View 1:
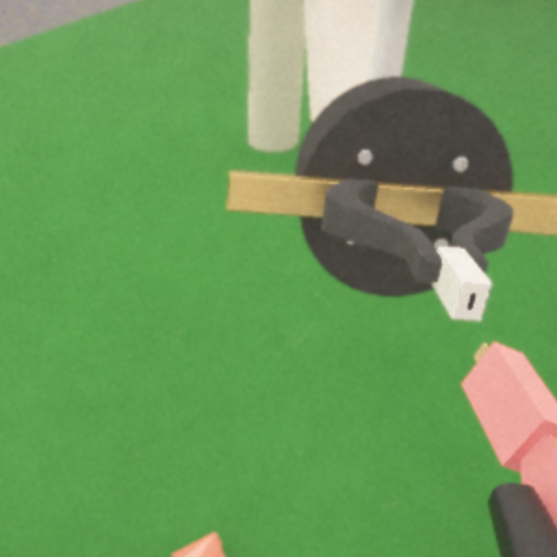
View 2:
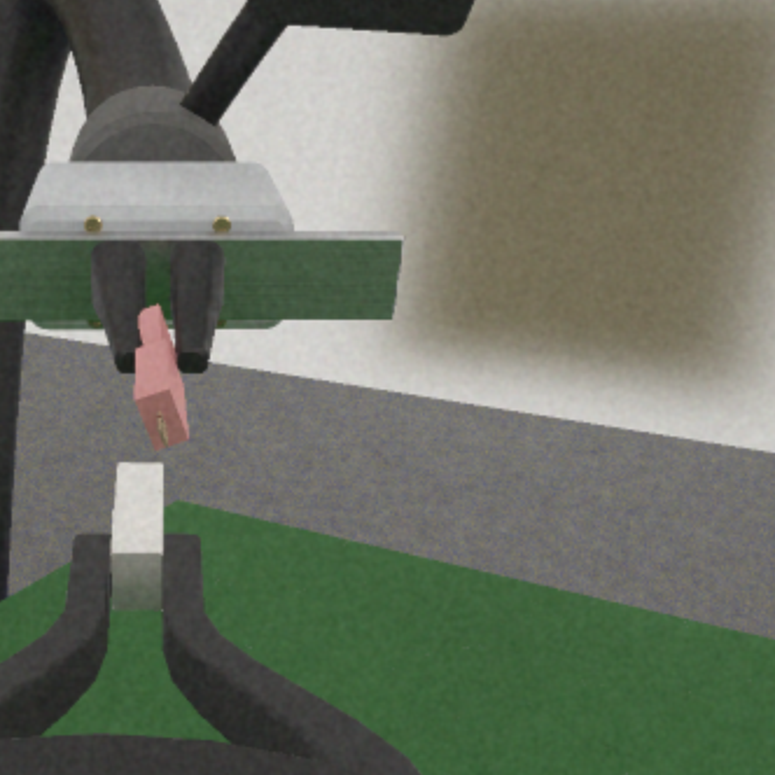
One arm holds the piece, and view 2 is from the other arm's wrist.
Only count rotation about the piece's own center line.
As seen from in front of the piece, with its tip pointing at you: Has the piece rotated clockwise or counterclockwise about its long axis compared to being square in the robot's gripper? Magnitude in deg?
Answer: counterclockwise, 20 degrees
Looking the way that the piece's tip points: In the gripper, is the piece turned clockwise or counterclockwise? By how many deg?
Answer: clockwise, 20 degrees
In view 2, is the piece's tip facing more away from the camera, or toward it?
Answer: toward
